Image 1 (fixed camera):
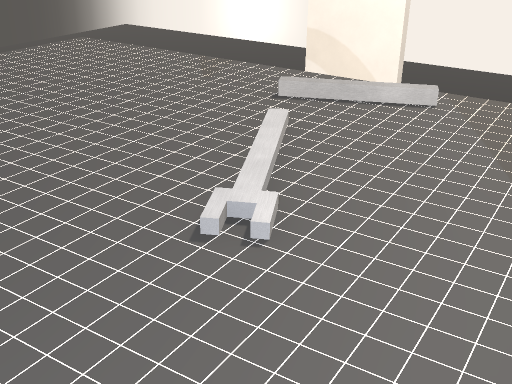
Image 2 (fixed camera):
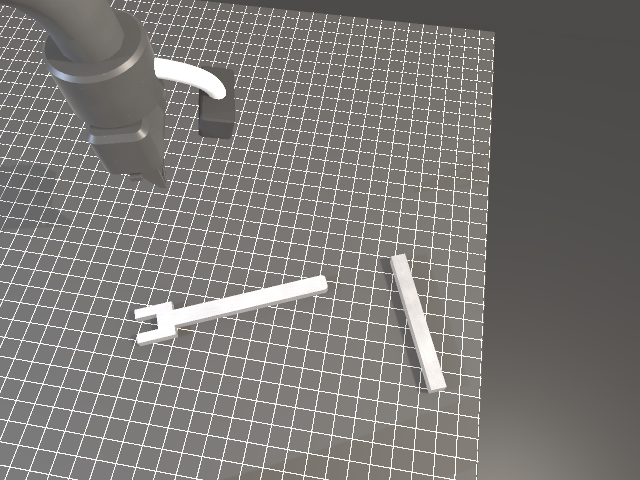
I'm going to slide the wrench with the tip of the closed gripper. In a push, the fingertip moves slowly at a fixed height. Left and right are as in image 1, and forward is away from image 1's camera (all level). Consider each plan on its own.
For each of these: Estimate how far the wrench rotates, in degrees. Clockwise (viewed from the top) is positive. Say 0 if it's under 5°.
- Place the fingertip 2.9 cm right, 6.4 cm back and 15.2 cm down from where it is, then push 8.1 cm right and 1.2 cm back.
-29
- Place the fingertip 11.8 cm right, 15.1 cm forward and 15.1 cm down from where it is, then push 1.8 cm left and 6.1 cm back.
0
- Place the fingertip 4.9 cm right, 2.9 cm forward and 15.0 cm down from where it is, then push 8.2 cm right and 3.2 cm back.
36
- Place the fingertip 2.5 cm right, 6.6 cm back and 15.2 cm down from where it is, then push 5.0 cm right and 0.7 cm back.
-14
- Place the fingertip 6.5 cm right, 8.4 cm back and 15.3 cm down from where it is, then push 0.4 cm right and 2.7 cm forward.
0
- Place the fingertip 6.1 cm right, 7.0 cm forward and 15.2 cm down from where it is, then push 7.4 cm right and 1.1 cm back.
29
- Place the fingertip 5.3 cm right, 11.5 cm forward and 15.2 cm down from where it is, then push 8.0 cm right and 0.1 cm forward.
19
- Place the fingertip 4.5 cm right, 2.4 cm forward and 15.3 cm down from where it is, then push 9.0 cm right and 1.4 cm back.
34
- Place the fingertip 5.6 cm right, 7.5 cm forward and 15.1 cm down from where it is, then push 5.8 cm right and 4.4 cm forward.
11
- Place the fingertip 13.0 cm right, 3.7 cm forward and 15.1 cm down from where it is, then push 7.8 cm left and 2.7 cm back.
-18
